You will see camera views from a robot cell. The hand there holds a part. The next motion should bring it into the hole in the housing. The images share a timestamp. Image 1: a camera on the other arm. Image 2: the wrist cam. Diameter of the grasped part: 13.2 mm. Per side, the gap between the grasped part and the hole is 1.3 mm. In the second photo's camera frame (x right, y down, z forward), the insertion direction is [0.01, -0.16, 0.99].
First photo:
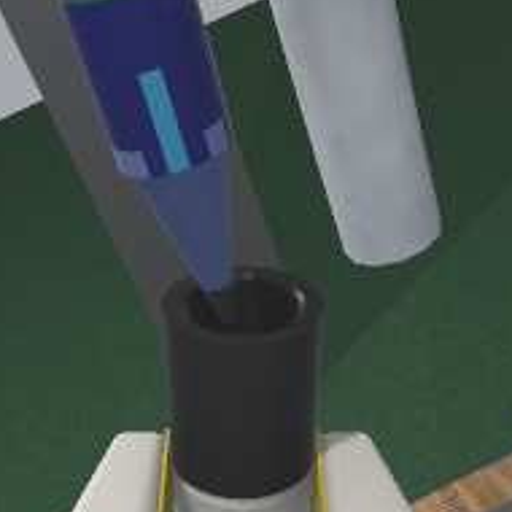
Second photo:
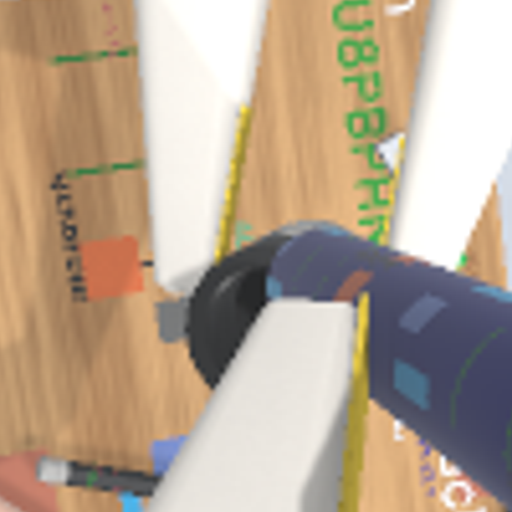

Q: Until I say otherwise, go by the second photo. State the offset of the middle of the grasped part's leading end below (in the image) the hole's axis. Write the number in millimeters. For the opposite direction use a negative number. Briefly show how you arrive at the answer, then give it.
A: Leading end at (294, 269), hole at (271, 330)
Gap along the axis ≈ 2.0 mm
Pushed straight in, it lands at (295, 267)
Its miss has a component of 62.2 px up in the image
Scale that way ≈ 7.94 px/mm
Offset = 62.2 / 7.94 = 7.8 mm
=> -7.8
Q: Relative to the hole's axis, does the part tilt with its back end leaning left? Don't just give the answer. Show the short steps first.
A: Leading end at (294, 269)
50 mm back along its center line: (374, 314)
If it were straight, that would be at (241, 311)
The difference has a component of 131.6 px right
At about 10.37 px/mm, that's 131.6 / 10.37 = 12.7 mm
Its back end leans asin(12.7 / 50) = 15° that way, so its leading end points left
=> no
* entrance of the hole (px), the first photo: (242, 302)
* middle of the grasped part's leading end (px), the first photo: (228, 320)
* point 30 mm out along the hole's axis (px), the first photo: (242, 64)
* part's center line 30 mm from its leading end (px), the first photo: (153, 80)
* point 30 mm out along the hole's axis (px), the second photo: (239, 361)
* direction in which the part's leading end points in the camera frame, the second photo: [-0.25, -0.16, 0.96]
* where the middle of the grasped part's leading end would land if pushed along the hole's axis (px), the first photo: (229, 334)
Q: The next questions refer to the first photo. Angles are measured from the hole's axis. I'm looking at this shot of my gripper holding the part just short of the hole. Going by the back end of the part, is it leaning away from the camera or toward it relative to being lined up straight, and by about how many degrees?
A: Toward the camera, 2°
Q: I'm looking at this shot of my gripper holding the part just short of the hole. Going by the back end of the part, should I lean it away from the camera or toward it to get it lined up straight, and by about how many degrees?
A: Away from the camera, 2°
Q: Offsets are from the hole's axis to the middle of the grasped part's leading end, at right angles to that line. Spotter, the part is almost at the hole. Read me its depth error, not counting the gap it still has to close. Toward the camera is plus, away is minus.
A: +8.3 mm
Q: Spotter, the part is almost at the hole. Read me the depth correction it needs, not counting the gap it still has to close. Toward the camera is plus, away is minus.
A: -8.3 mm
